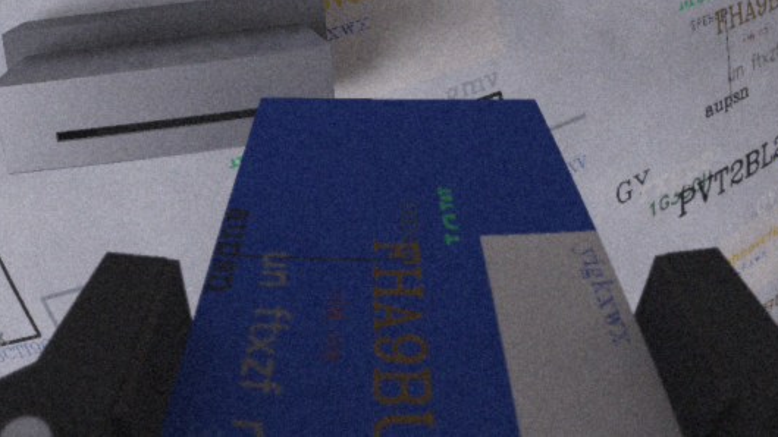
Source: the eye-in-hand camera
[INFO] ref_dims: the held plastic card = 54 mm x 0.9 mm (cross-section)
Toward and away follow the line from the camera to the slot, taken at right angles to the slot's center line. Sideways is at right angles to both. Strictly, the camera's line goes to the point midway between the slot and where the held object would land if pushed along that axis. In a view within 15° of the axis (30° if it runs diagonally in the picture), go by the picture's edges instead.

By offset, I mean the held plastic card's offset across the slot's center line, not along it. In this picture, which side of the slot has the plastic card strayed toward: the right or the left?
It has strayed toward the right.
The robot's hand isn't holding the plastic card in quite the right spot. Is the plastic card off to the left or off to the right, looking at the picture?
It's off to the right.
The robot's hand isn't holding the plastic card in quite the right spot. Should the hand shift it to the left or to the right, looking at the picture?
It should shift it to the left.
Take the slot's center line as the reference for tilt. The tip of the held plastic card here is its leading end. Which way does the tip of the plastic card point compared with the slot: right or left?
Right
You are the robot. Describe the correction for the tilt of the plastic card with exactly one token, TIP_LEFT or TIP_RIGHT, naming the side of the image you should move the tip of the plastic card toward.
TIP_LEFT
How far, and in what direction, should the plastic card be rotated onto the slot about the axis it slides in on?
3 degrees counterclockwise
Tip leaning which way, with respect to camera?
Toward the camera.
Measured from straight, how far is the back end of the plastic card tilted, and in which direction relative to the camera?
5°, away from the camera
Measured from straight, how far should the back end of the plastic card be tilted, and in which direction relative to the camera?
5°, toward the camera
